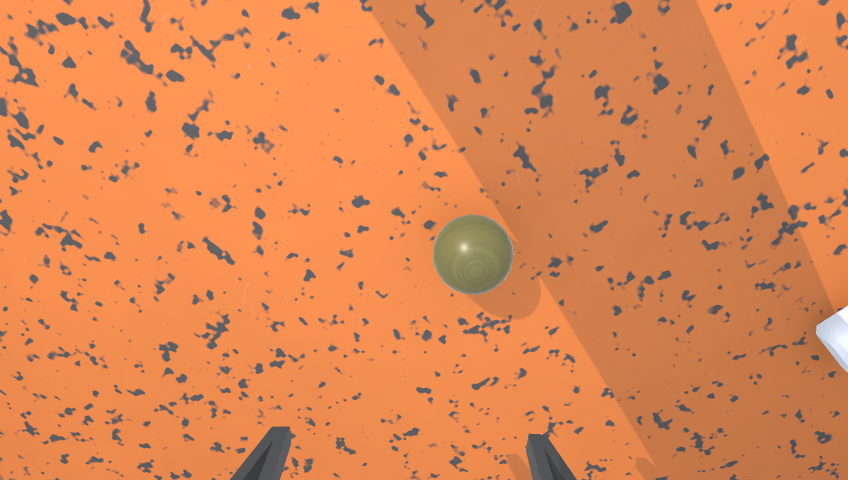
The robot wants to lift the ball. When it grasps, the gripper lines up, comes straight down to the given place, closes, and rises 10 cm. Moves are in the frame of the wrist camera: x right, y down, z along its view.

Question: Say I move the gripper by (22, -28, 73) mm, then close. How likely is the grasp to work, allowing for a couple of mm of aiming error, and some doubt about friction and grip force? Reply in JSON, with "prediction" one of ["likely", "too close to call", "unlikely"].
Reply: {"prediction": "unlikely"}

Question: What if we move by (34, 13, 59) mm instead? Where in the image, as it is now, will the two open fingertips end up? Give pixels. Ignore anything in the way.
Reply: (431, 406) and (587, 411)

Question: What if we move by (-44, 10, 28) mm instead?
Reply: (164, 431) and (356, 436)

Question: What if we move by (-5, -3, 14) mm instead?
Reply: (287, 405) and (499, 411)

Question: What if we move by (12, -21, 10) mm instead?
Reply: (346, 338) and (564, 345)
